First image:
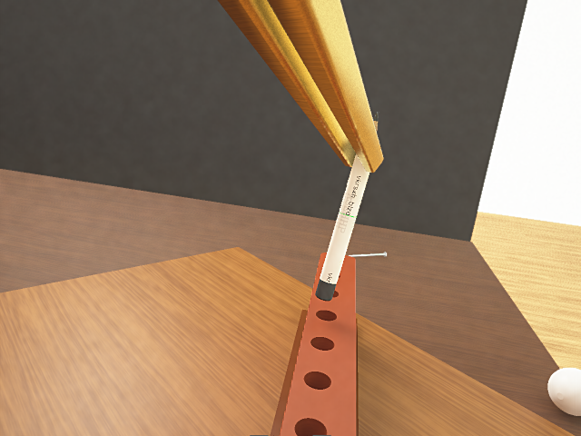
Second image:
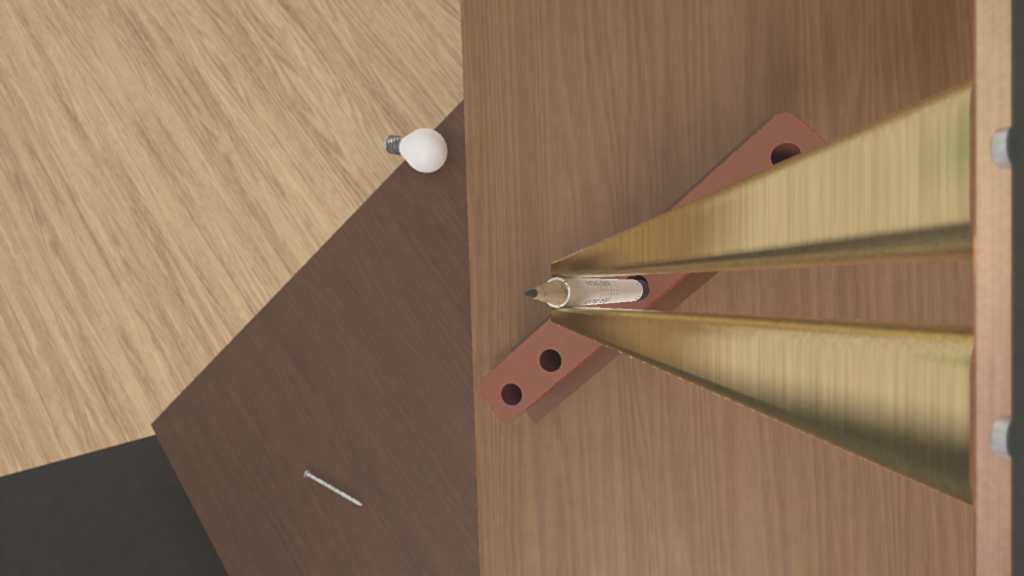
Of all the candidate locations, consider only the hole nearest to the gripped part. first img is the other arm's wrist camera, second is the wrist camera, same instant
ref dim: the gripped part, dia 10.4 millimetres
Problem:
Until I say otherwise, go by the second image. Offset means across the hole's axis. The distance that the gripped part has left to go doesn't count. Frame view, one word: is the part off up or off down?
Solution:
down
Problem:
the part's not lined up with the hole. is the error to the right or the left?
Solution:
to the right
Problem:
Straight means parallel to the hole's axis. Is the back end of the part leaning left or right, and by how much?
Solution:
Left, 13°
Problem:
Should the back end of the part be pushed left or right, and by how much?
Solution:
Right, 13°
